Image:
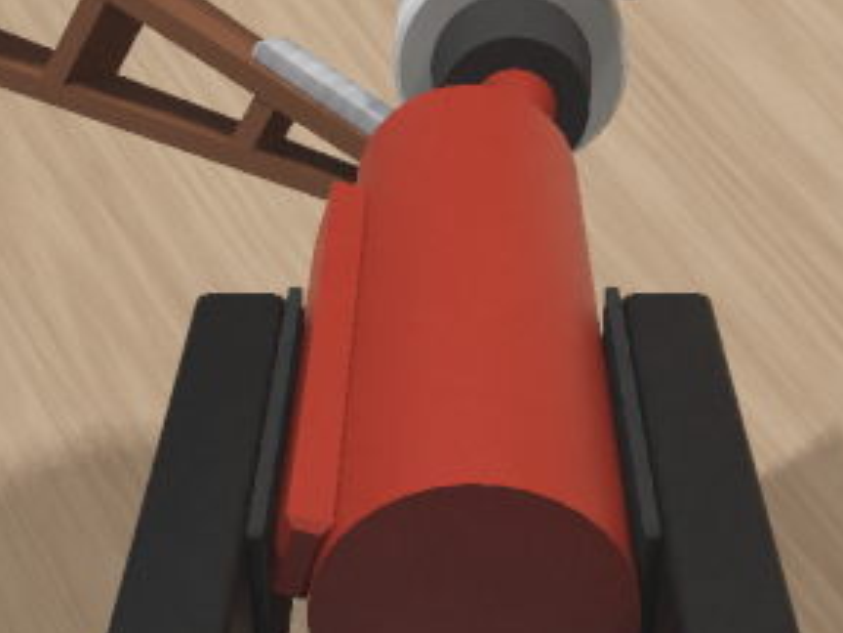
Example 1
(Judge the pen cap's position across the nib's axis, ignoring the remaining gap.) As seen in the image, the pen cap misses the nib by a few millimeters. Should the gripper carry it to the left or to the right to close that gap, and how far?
To the right, 4.2 mm
